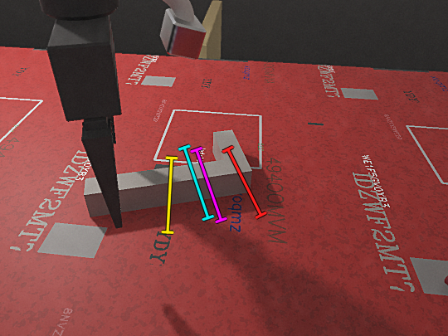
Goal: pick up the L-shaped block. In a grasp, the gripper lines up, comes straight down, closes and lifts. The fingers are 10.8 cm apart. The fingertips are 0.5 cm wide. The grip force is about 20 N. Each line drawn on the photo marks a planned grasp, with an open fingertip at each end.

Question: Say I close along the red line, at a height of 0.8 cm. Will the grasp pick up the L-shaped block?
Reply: No.
